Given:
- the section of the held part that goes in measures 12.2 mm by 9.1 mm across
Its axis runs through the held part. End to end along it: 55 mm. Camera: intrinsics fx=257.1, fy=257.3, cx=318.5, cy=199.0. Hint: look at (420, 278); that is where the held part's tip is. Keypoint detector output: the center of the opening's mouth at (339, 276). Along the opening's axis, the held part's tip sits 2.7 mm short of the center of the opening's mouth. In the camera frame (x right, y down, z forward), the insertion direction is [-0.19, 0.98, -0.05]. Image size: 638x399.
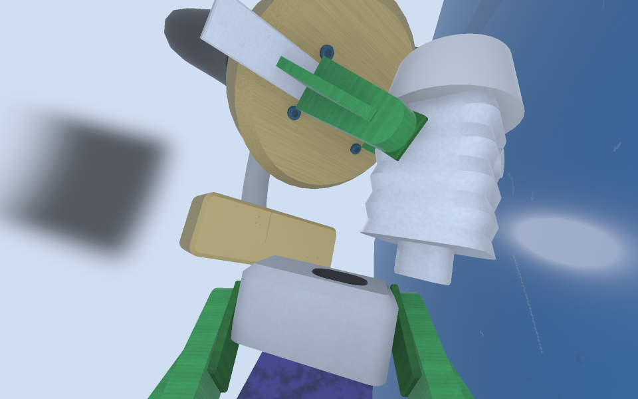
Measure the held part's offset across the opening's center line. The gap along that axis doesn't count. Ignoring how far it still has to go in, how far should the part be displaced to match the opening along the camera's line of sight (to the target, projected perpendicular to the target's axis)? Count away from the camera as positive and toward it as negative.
-6.4 mm
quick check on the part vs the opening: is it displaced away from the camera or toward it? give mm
away from the camera, 6.4 mm
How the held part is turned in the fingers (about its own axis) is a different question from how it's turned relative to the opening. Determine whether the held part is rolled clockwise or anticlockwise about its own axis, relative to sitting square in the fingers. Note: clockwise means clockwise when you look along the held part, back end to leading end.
Anticlockwise
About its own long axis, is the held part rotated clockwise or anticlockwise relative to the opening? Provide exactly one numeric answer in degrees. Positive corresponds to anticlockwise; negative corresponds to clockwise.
-30
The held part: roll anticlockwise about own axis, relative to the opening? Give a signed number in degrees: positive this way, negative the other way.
-30
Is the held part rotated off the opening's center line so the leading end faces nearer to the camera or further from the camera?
Nearer
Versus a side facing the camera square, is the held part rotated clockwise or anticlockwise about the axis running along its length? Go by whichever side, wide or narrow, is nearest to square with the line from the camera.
Clockwise
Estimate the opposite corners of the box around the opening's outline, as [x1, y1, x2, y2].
[311, 268, 367, 285]
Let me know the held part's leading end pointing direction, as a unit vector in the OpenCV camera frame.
[-0.20, 0.96, -0.17]
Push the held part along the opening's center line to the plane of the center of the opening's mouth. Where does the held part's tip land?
(419, 290)
